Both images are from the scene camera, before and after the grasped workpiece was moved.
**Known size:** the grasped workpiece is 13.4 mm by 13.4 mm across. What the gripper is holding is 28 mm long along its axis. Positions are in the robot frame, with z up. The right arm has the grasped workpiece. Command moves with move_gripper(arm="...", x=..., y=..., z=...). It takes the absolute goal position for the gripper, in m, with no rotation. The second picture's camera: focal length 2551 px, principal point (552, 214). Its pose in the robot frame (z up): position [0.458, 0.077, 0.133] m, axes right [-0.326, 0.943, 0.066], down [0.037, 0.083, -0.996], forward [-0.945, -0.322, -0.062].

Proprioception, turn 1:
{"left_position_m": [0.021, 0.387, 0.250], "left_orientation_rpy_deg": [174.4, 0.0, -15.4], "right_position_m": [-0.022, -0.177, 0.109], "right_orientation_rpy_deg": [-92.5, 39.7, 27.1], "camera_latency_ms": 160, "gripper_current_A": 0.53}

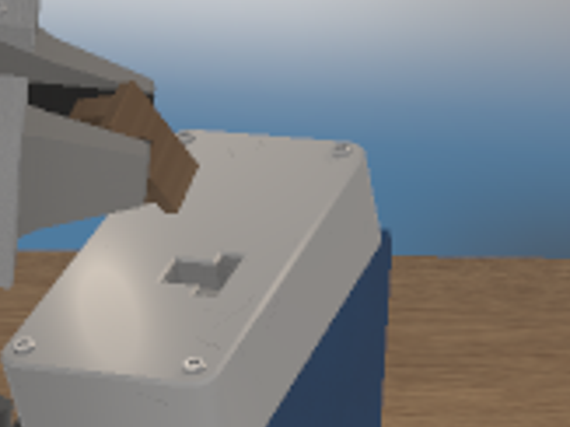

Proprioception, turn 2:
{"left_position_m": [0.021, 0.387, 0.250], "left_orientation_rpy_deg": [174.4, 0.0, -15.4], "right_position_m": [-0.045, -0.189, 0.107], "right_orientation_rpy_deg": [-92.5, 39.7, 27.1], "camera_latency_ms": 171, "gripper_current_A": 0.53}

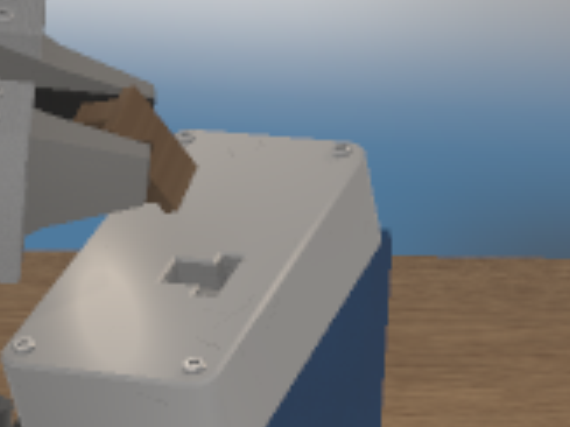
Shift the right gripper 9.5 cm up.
move_gripper(arm="right", x=-0.045, y=-0.189, z=0.202)
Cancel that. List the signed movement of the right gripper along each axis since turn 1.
[-0.023, -0.012, -0.002]
